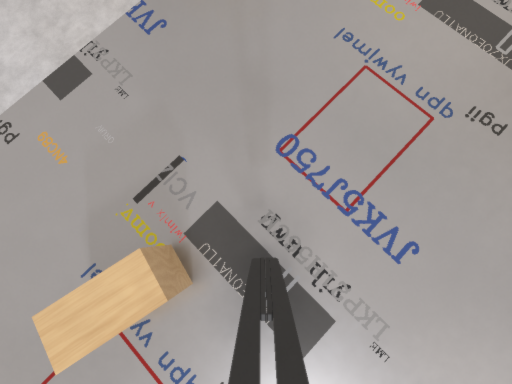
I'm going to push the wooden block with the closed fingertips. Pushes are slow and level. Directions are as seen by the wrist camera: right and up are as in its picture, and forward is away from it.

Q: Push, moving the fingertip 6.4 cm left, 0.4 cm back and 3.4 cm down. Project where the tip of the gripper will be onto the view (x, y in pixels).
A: (136, 331)

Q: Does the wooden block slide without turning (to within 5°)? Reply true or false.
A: true
